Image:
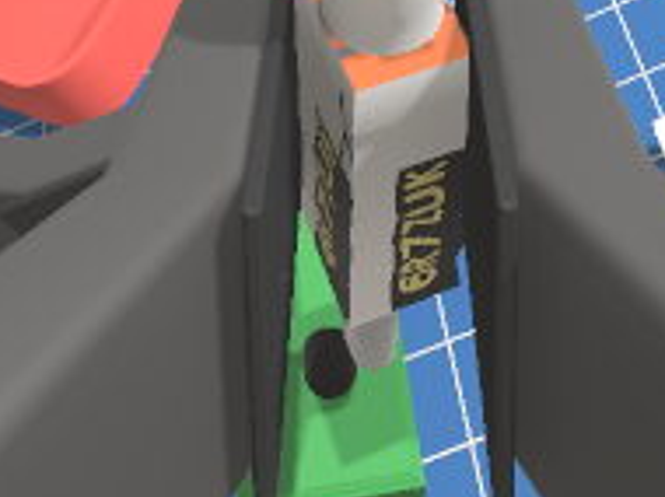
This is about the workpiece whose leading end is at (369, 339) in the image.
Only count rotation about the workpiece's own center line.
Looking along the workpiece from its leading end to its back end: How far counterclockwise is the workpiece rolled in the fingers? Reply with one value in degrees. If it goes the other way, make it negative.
-21

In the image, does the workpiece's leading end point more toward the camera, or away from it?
Away
